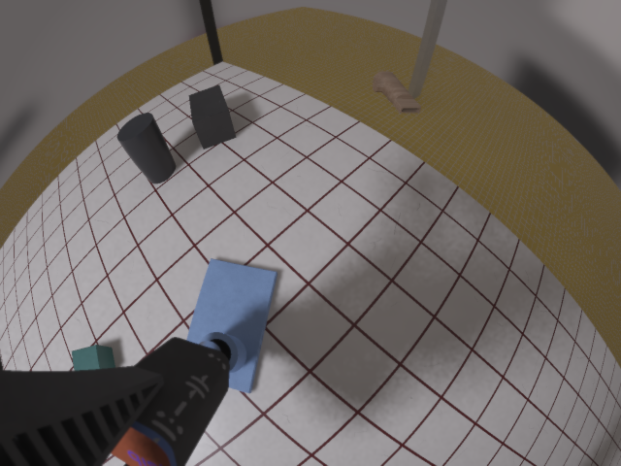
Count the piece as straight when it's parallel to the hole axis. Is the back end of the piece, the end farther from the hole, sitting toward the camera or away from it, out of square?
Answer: Away from it
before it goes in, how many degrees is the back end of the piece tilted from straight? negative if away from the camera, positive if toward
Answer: -4°
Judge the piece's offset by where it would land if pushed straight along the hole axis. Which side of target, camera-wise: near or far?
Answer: Far.
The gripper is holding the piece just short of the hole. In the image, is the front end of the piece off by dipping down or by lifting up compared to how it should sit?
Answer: up
